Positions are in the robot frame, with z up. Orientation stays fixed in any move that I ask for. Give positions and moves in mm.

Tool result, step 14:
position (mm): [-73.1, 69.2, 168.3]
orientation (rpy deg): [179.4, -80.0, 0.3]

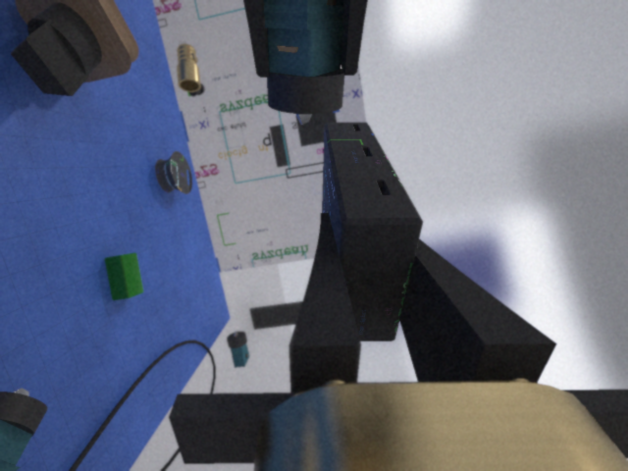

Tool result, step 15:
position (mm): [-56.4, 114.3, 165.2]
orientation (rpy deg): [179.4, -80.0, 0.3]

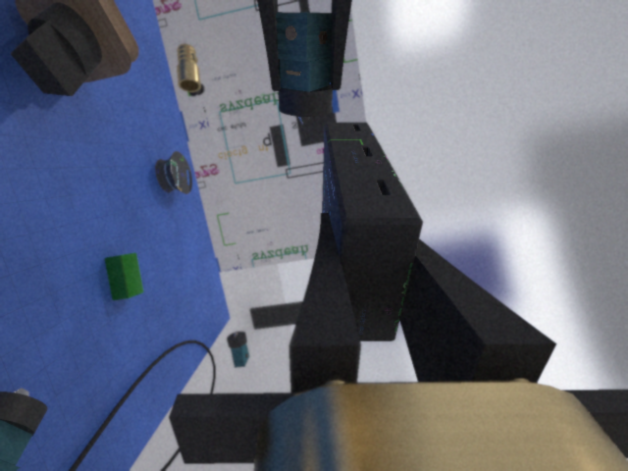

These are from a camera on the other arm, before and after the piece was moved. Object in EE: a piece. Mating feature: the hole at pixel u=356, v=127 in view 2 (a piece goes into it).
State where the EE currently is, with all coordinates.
[-56.4, 114.3, 165.2]
